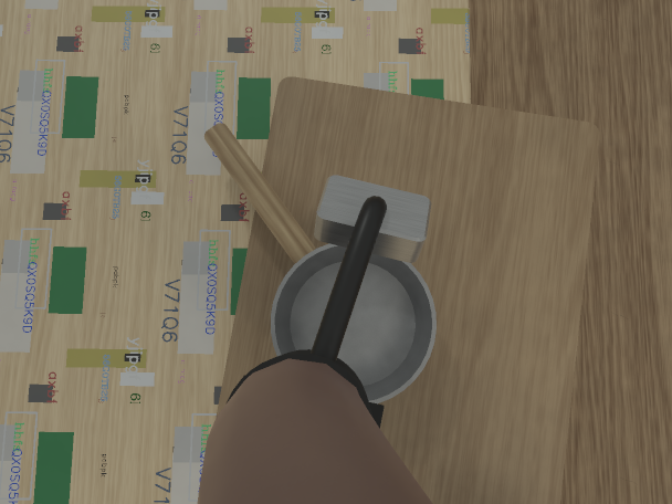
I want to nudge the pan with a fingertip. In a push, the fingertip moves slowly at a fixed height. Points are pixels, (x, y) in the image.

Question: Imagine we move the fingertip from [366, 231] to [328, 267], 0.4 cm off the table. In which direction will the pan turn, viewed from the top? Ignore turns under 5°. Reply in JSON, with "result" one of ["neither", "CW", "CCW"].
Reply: {"result": "CCW"}
